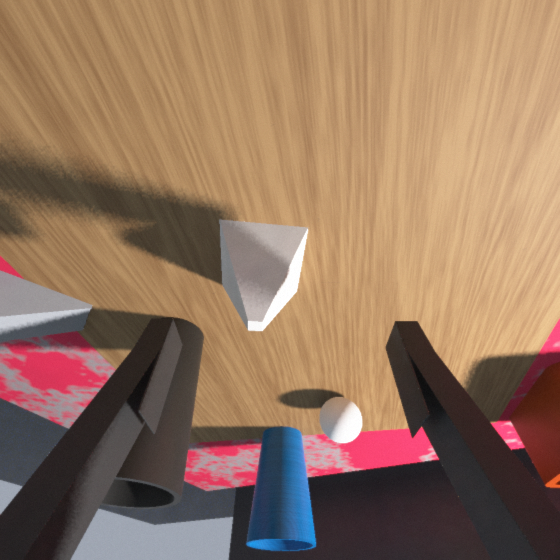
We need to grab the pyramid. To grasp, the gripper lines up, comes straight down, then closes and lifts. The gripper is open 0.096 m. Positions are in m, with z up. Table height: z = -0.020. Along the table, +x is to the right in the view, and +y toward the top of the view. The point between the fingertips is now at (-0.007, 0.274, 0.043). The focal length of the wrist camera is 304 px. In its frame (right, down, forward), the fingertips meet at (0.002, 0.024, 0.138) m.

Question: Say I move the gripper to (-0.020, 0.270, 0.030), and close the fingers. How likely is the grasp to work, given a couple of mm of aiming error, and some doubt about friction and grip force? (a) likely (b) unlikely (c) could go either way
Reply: a

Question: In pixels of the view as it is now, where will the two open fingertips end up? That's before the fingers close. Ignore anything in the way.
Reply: (159, 316) and (354, 318)

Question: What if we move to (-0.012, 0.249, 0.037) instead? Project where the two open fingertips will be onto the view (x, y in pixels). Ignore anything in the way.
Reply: (181, 353) and (365, 355)

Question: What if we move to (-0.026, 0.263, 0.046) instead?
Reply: (140, 352) and (344, 354)

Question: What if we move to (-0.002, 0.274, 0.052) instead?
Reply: (184, 348) and (406, 351)

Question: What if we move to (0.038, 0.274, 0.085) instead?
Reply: (273, 429) and (550, 433)

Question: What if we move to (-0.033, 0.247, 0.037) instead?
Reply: (141, 354) and (323, 356)

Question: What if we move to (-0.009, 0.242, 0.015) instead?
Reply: (198, 330) and (361, 331)

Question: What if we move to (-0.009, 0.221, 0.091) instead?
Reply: (171, 490) and (384, 494)
